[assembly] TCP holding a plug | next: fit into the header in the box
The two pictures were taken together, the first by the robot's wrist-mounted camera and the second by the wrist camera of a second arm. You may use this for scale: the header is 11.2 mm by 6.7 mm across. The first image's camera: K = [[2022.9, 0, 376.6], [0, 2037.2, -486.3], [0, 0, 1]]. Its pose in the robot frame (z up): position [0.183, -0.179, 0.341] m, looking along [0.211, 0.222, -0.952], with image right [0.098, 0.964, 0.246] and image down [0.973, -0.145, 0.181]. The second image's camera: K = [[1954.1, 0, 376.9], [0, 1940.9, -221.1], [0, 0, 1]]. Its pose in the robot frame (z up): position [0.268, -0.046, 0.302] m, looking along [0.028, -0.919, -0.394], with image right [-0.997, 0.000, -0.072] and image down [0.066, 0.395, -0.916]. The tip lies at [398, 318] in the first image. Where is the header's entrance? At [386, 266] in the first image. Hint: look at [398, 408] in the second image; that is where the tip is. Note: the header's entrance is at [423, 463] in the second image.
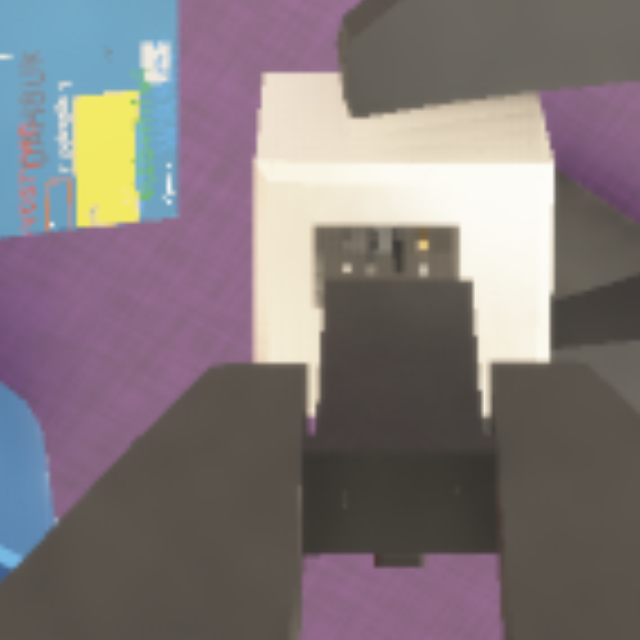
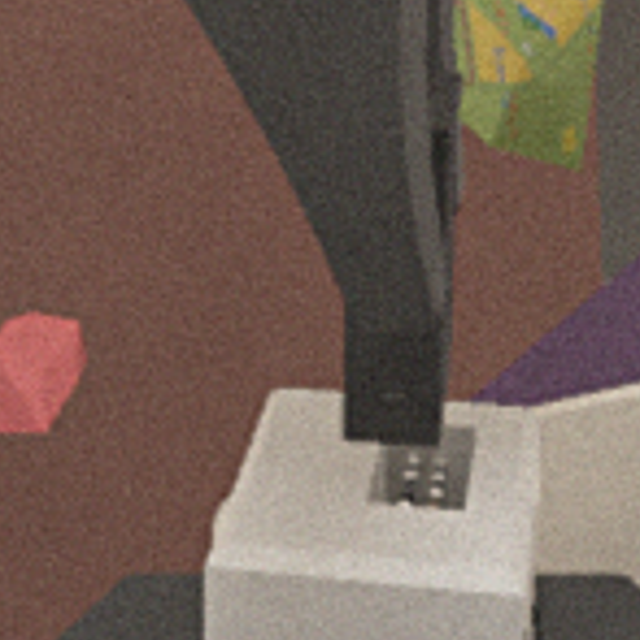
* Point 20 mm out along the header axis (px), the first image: [392, 413]
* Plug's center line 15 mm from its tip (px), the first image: [399, 434]
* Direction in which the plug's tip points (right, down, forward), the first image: [0.01, -0.12, 0.99]
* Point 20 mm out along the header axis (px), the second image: [430, 195]
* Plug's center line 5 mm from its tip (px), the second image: [399, 340]
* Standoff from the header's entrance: 4.5 mm
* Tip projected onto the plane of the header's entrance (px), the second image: [397, 467]
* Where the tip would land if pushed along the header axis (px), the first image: [396, 288]
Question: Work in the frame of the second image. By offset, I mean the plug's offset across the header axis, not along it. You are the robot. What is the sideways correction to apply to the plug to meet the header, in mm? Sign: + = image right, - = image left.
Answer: +1.9 mm
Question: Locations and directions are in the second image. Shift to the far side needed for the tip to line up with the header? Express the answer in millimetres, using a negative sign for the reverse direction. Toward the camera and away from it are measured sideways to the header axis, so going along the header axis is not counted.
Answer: 0.7
